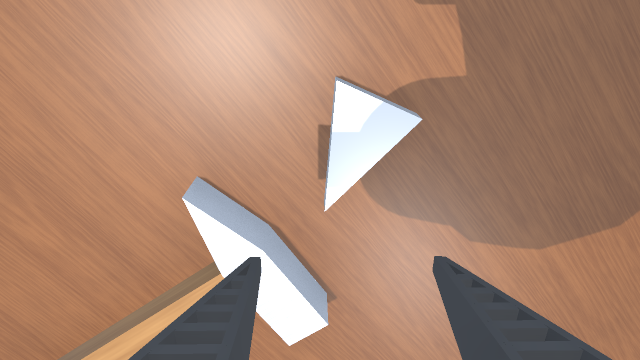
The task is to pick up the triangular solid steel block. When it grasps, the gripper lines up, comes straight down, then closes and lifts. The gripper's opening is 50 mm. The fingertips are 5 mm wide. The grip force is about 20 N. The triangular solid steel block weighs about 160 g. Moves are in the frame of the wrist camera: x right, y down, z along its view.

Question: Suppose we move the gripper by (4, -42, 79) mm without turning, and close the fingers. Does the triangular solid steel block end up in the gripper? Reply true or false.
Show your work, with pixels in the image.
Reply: Open fingertips: (293, 144) and (395, 144)
Their height above the table: 20 mm
Way in: clear.
Between the pads: nothing. They close 7 mm short of it.
Answer: false

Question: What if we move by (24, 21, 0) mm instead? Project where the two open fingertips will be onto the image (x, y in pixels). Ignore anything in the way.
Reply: (344, 337) and (515, 336)

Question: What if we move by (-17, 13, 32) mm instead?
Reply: (227, 280) and (362, 279)

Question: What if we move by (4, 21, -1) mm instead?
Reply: (275, 336) and (448, 335)
